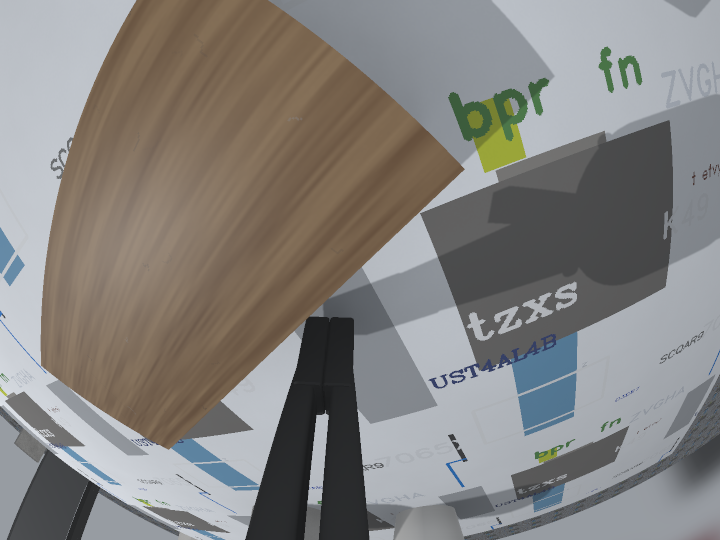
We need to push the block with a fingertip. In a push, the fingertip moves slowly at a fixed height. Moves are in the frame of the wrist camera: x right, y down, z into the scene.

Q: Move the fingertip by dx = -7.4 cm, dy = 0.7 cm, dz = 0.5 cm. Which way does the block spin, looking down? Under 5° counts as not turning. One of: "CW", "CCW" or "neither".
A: CW
